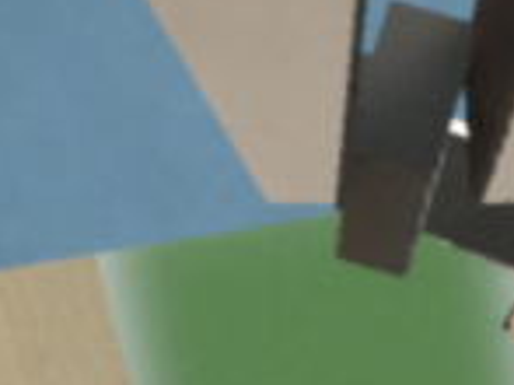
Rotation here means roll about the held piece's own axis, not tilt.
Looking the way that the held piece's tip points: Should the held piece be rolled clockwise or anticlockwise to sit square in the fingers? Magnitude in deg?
Anticlockwise, 18°

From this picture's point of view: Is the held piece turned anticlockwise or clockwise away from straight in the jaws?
Clockwise

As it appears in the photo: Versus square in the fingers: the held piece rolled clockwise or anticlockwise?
Clockwise
